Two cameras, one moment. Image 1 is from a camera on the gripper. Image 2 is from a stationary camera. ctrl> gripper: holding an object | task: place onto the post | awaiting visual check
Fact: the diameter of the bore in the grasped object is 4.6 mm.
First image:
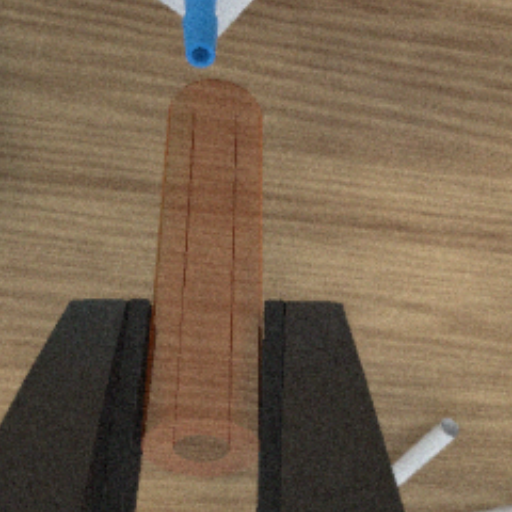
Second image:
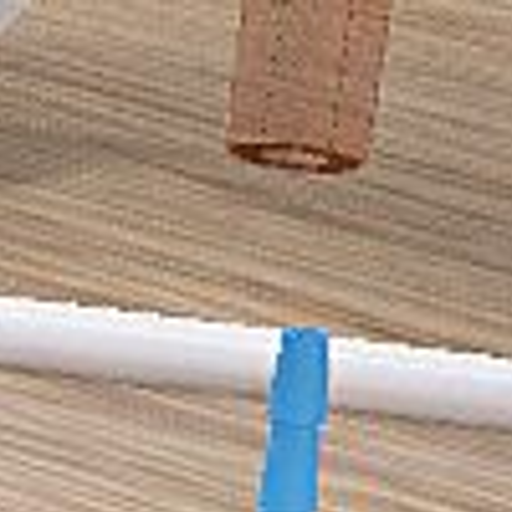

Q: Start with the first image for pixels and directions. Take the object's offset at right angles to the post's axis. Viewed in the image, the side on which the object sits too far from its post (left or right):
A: Right
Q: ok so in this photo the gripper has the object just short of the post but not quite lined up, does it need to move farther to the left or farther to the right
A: farther to the left
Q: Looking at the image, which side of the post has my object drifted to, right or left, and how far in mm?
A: Right, 1.6 mm
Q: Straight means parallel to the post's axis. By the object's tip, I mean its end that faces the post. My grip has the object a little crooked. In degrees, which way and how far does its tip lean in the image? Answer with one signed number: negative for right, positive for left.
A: -2°
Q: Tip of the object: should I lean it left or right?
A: Left.
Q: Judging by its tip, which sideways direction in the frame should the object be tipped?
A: Left
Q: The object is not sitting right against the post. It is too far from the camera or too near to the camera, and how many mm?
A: Too near to the camera, by 1.3 mm.
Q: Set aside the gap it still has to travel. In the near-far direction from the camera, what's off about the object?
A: It's too near the camera.
